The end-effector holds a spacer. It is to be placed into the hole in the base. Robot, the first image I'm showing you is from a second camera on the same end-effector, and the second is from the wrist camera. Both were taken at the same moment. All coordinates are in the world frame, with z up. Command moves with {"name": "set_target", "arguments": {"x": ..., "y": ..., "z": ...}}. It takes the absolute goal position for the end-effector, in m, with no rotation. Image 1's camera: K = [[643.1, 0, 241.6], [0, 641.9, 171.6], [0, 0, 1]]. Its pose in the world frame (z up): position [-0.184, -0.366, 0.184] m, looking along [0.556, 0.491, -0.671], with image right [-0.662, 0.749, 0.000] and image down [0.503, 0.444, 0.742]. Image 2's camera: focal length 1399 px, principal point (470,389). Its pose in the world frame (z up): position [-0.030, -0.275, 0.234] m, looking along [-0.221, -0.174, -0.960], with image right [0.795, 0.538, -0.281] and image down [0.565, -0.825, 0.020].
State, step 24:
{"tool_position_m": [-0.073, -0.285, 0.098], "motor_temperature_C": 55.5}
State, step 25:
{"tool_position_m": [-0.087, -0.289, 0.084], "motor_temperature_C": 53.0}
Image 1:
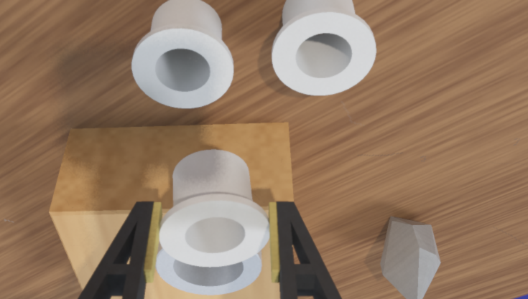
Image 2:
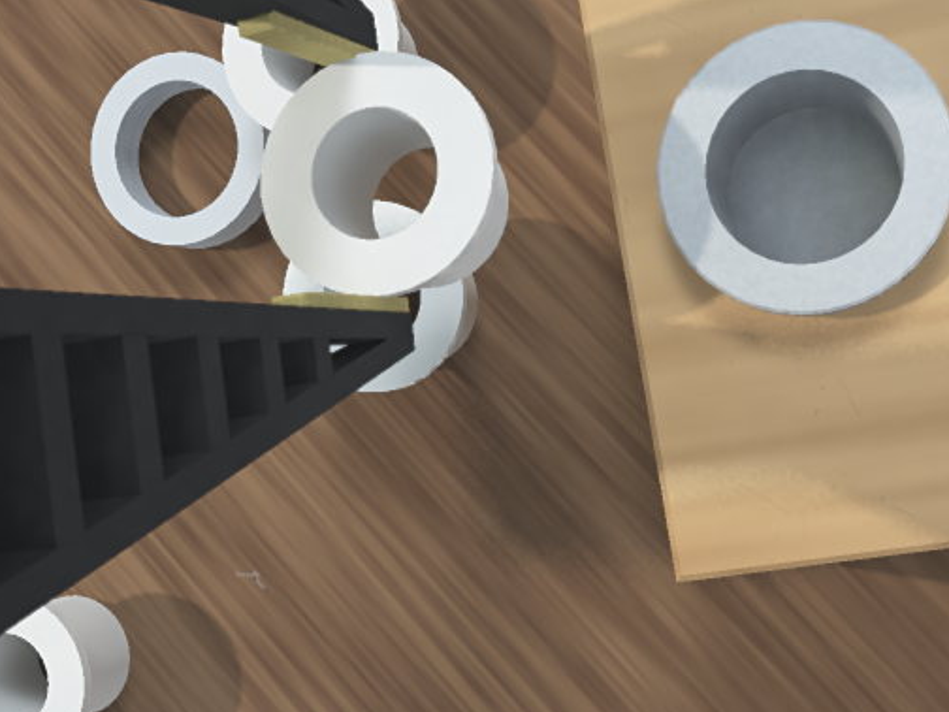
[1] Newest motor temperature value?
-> 53.0 C
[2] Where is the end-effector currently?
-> [-0.087, -0.289, 0.084]
